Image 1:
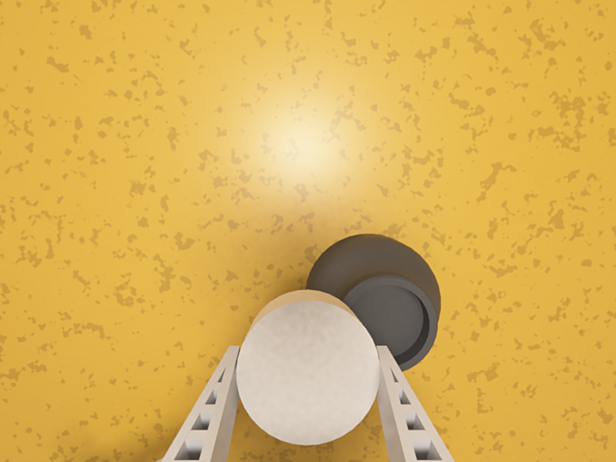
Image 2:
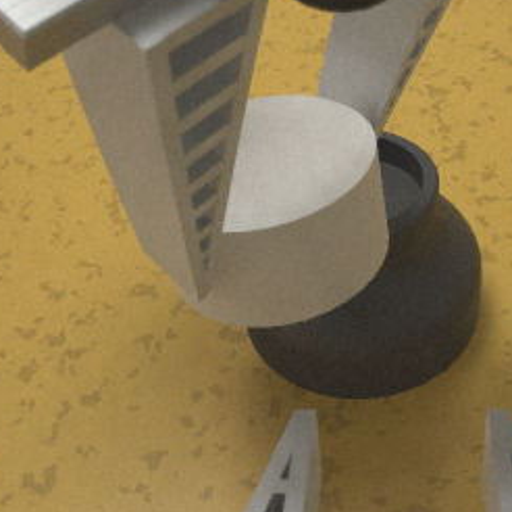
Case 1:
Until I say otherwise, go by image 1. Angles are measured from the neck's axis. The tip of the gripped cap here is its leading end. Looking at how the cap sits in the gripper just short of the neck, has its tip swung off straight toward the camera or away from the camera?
Its tip has swung 5.8° away from the camera.
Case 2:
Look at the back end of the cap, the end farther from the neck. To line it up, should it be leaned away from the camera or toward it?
Away
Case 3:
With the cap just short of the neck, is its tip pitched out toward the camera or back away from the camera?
Back away from the camera
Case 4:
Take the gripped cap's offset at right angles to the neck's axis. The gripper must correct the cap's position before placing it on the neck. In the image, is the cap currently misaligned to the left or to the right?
To the left
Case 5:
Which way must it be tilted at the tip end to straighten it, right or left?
right
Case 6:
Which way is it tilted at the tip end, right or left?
left
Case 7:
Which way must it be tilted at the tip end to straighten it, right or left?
right
